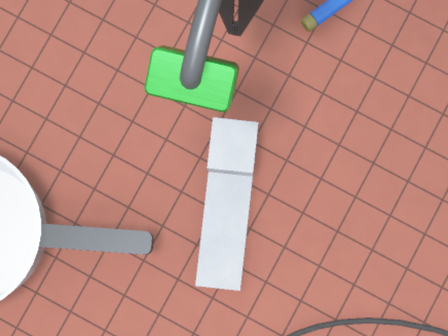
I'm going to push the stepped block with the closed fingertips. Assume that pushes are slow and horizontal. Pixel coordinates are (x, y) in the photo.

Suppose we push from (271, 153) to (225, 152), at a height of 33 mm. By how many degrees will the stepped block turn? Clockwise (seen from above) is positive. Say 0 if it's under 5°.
-20

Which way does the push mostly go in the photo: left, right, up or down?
left
